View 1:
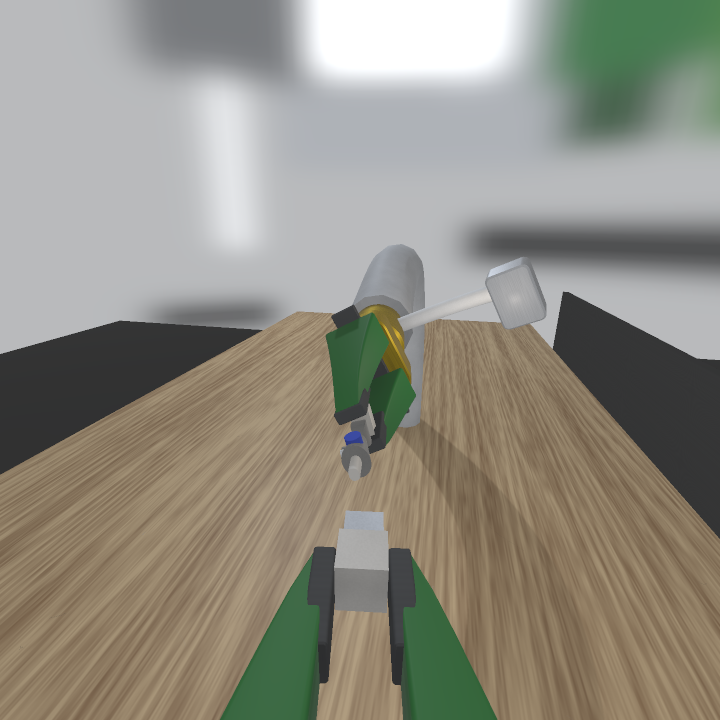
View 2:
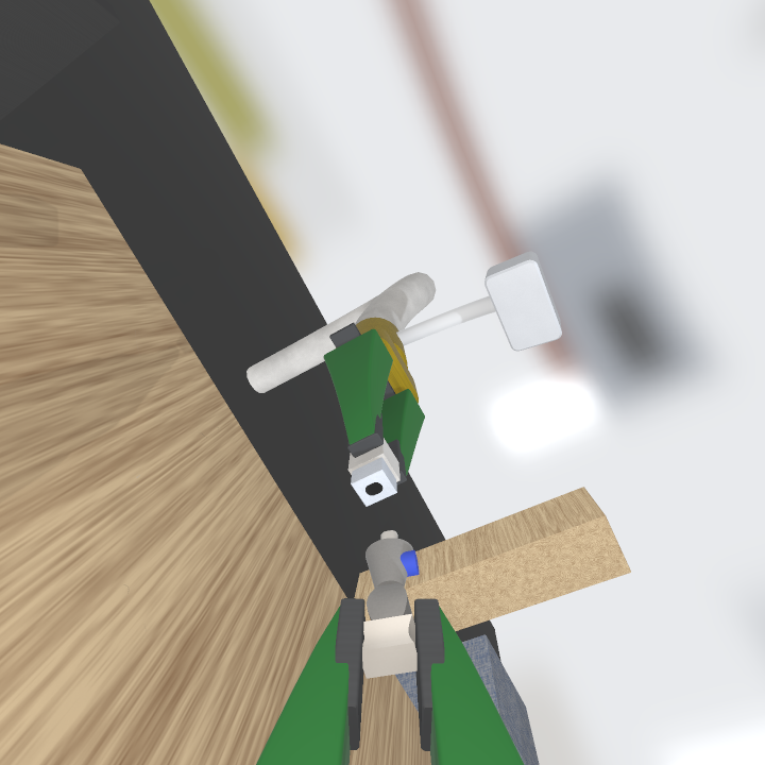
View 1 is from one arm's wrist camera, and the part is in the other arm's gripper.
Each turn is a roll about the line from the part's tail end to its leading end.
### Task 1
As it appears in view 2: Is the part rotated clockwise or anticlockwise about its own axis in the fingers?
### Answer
anticlockwise

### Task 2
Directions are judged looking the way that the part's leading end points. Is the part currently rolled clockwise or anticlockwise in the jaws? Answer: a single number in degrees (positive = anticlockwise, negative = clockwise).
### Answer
13

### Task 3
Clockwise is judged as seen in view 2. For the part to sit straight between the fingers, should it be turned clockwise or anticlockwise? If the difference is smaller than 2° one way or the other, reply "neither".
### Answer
clockwise

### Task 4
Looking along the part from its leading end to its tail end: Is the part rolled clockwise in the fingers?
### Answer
yes
